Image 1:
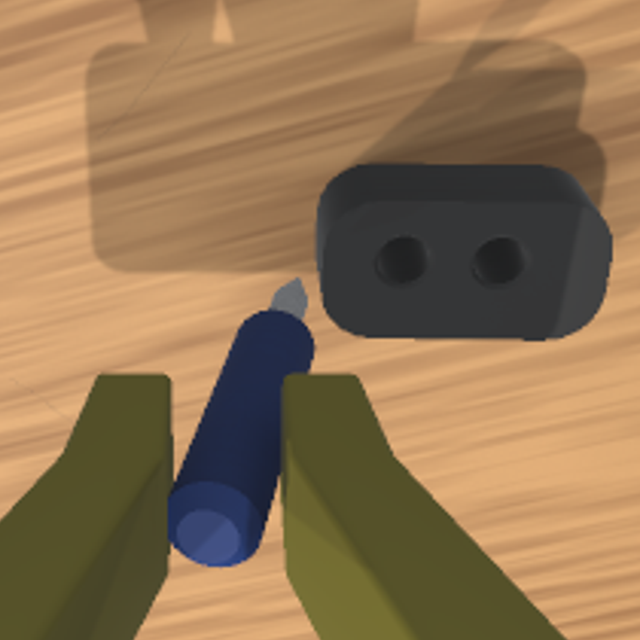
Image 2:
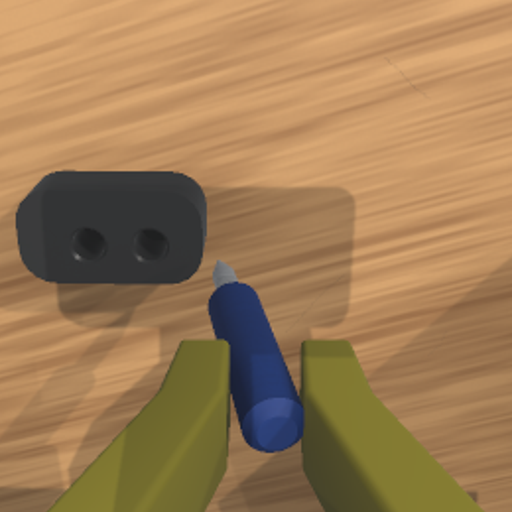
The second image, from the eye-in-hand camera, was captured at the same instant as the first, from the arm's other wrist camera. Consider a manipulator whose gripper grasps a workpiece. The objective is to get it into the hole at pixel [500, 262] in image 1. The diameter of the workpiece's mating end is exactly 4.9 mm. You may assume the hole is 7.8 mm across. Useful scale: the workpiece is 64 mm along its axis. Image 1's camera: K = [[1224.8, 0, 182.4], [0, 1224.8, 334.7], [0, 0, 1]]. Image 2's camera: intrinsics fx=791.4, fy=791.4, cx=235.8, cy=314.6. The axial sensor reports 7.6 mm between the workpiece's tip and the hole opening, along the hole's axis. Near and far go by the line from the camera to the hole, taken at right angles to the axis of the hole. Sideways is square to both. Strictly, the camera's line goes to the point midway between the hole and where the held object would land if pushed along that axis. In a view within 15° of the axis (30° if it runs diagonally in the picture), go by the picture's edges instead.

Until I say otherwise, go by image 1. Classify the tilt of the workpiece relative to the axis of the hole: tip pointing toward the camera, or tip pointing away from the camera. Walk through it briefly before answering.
Tip at (298, 279)
50 mm back along its center line: (233, 463)
If it were straight, that would be at (321, 484)
The difference has a component of 36.7 px toward the camera
At about 7.67 px/mm, that's 36.7 / 7.67 = 4.8 mm
Its tail end leans asin(4.8 / 50) = 6° that way, so its tip points away from the camera
Answer: away

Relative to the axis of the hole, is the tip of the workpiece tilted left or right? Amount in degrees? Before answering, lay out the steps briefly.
Tip at (298, 279)
50 mm back along its center line: (233, 463)
If it were straight, that would be at (321, 484)
The difference has a component of 77.0 px left
At about 9.11 px/mm, that's 77.0 / 9.11 = 8.5 mm
Its tail end leans asin(8.5 / 50) = 10° that way, so its tip points right
Answer: 10° right

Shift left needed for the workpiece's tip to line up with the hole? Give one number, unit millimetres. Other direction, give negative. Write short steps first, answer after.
Tip at (298, 279), hole at (500, 262)
Gap along the axis ≈ 7.6 mm
Pushed straight in, it lands at (295, 257)
Its miss has a component of 196.3 px left
Scale that way ≈ 6.8 px/mm
Offset = 196.3 / 6.8 = 28.9 mm
Answer: -28.9

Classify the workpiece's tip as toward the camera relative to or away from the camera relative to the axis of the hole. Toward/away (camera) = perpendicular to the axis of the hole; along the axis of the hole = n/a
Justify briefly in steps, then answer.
Image 1: tip at (298, 279), hole at (500, 262)
Image 2: tip at (218, 261), hole at (88, 245)
Let g be the gap along the axis, d the offset away from image 1's camera, and s the offset to the right in image 1
s ≈ -28.9 mm
In image 1 it looks -9.5 mm out along the axis: 0.47 g + 0.87 d + 0.14 s = -9.5
In image 2 it looks -10.8 mm out along the axis: 0.42 g - 0.59 d + 0.69 s = -10.8
Solving: g = 7.4 mm, d = -10.2 mm
Answer: toward
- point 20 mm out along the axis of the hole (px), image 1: (529, 326)
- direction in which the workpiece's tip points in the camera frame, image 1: [0.22, -0.44, 0.87]
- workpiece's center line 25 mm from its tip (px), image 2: (236, 314)
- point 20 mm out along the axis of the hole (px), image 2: (68, 280)
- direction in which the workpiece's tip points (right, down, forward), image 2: [-0.16, -0.47, 0.87]
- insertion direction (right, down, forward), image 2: [0.03, -0.44, 0.90]
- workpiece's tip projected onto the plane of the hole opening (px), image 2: (220, 248)
